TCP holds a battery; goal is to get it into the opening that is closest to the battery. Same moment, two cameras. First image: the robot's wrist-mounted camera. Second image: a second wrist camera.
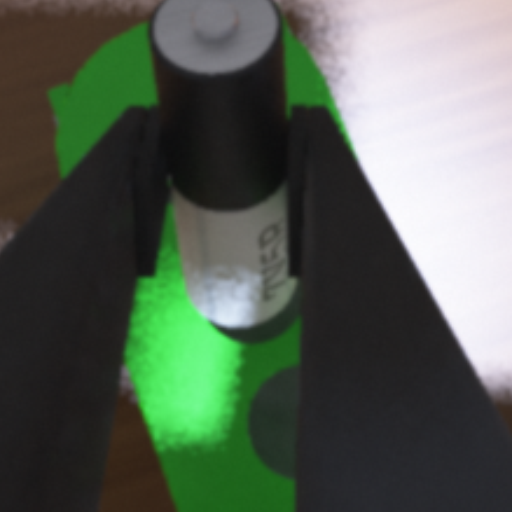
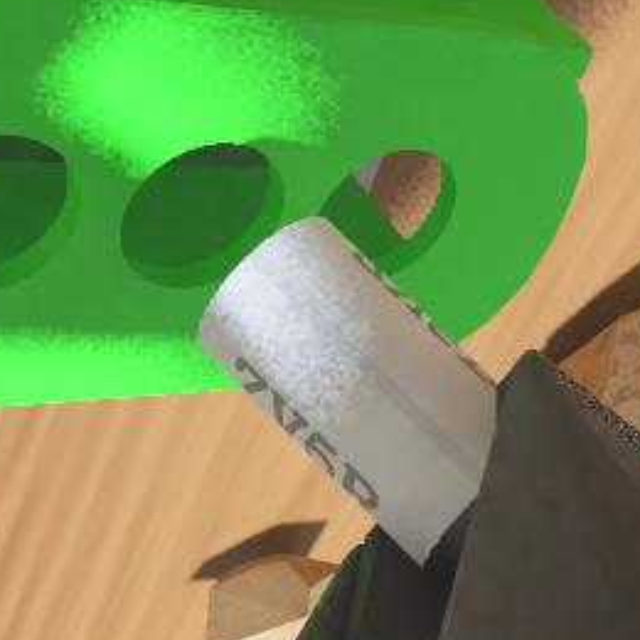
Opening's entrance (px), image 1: [252, 287]
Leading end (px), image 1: [240, 278]
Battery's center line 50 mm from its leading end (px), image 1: [215, 25]
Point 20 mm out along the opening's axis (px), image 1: [243, 266]
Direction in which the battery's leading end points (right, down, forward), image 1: [0.01, 0.68, 0.73]
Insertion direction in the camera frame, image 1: [0.00, 0.33, 0.94]
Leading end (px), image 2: [262, 281]
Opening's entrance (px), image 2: [204, 217]
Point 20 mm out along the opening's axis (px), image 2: [313, 372]
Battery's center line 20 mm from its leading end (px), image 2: [438, 453]
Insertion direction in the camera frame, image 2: [-0.52, -0.68, 0.52]
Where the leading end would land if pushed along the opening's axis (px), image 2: [210, 208]
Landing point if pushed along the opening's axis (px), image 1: [244, 288]
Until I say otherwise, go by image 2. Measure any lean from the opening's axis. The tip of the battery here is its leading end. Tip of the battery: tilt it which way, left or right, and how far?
10° to the right
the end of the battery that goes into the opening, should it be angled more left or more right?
right
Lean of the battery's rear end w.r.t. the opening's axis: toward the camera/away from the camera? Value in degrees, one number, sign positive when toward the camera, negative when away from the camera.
-22
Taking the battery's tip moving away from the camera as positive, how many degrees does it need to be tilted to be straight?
22°
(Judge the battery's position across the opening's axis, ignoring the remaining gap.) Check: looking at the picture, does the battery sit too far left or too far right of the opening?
Too far right
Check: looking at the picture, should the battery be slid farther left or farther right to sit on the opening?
Farther left
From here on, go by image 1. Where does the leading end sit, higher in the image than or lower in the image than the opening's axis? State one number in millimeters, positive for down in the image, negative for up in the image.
0.1
